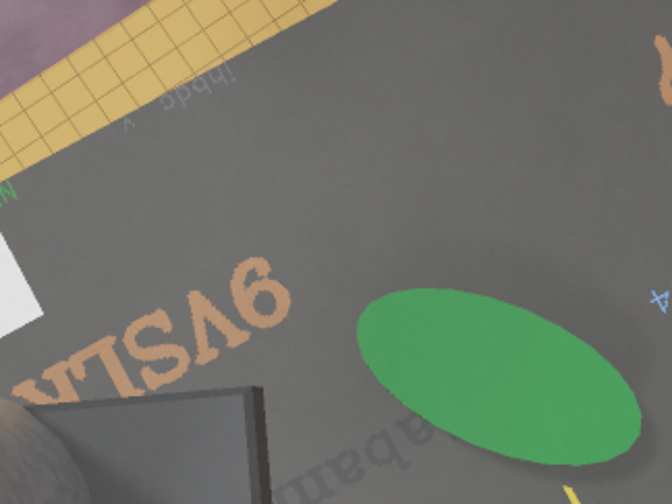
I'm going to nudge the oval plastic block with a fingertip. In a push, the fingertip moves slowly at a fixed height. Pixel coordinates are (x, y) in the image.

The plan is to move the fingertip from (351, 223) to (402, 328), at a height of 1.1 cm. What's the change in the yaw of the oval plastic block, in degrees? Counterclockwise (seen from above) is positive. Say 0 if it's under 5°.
9
